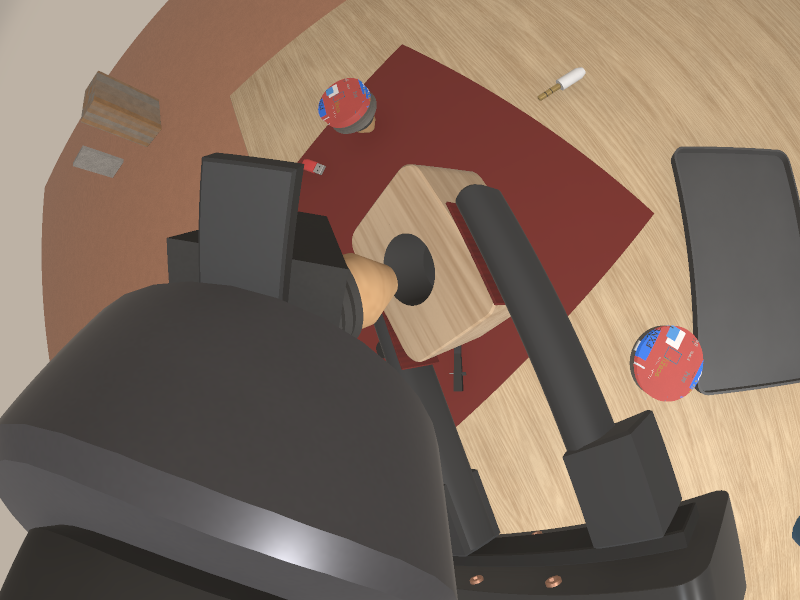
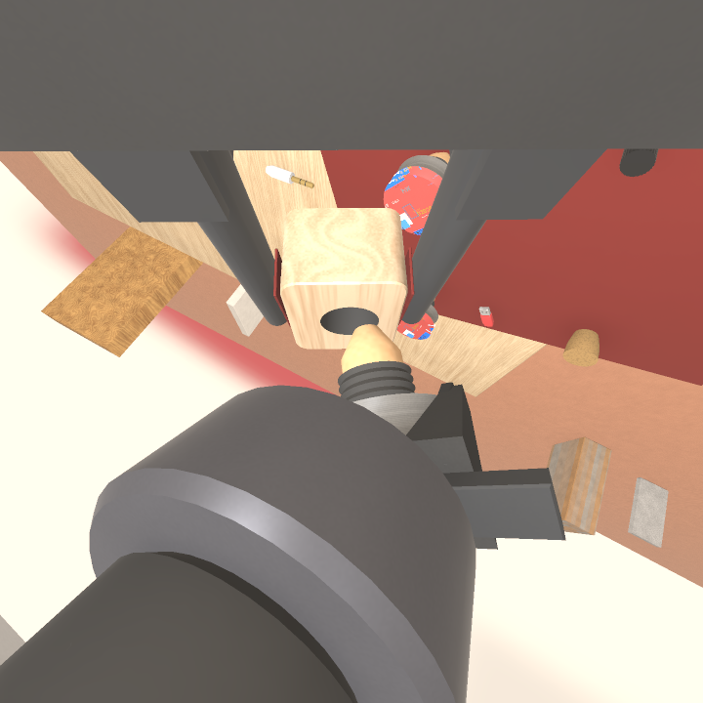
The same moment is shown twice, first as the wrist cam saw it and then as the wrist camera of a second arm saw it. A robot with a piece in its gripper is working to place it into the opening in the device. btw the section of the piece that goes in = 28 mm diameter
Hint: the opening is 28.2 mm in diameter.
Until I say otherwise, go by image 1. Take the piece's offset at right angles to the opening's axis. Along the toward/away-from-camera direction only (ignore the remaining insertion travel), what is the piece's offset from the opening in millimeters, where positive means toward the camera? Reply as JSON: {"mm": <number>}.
{"mm": -7.6}
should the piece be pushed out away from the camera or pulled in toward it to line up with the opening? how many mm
pulled in toward the camera, 7.6 mm
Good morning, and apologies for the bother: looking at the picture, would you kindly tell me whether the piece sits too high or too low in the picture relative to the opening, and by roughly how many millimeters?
Too low, by 2.5 mm
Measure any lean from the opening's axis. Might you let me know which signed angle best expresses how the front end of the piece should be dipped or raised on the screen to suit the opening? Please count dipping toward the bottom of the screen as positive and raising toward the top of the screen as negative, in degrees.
+6°
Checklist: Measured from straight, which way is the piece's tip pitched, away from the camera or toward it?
The tip is pitched 4° toward the camera.
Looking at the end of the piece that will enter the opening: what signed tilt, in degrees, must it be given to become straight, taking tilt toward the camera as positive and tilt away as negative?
-4°
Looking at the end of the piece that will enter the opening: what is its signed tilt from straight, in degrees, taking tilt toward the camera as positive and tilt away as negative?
4°
